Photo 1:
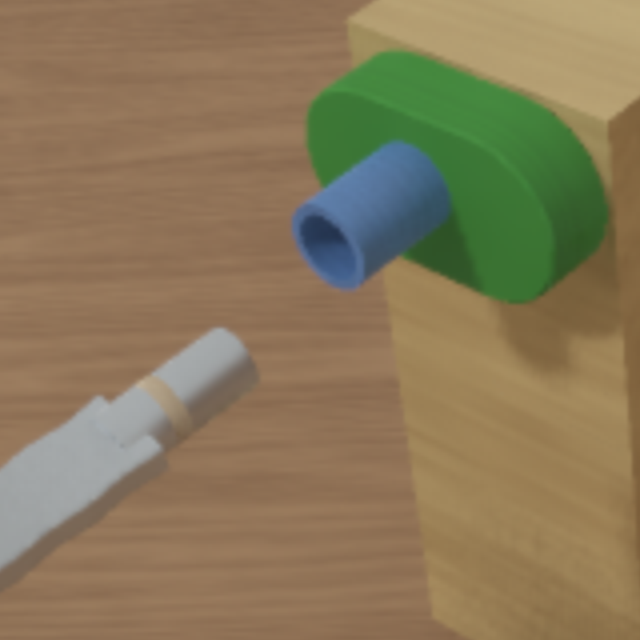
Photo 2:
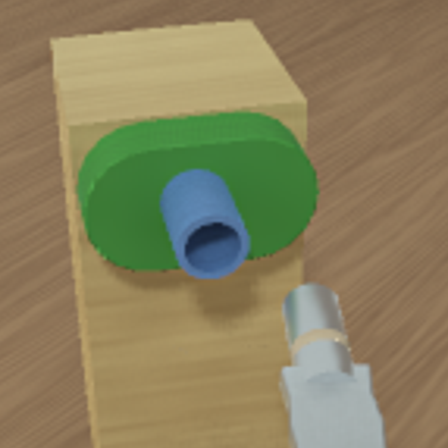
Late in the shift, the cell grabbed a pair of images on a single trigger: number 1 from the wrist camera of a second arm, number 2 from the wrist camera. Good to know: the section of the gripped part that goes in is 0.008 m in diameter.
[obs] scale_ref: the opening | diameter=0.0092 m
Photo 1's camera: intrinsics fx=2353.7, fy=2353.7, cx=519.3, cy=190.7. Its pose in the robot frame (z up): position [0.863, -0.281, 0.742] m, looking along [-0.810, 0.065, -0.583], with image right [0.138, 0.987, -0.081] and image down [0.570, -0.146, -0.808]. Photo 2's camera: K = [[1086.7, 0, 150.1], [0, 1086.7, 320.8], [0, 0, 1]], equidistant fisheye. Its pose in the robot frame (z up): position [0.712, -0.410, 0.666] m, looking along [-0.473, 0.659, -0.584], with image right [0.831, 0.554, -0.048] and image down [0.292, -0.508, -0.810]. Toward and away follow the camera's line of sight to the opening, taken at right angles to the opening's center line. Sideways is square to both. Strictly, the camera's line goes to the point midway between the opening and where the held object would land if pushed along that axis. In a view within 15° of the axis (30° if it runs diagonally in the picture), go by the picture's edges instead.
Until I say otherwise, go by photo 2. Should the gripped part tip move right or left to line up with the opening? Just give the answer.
left
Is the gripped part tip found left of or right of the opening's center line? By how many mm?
9.9 mm right
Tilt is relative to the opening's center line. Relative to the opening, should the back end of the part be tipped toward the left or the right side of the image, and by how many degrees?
Toward the right side, 9 degrees
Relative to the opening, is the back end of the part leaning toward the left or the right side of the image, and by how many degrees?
Toward the left side, 9 degrees
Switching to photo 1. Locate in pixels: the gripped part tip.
[237, 356]
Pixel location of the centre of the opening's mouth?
[327, 247]
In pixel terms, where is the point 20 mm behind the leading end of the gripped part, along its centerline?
[92, 462]
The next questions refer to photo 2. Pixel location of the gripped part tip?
[309, 304]
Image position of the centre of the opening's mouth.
[213, 247]
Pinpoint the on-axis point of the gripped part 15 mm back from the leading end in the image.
[325, 379]
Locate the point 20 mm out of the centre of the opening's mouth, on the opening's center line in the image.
[240, 320]
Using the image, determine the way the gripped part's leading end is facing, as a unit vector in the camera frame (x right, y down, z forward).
[-0.03, -0.66, 0.75]
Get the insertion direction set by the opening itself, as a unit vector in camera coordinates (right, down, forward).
[-0.15, -0.57, 0.81]
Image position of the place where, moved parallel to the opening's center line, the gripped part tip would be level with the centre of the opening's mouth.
[269, 220]
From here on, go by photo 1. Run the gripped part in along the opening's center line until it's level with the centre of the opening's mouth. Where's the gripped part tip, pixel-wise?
[380, 248]
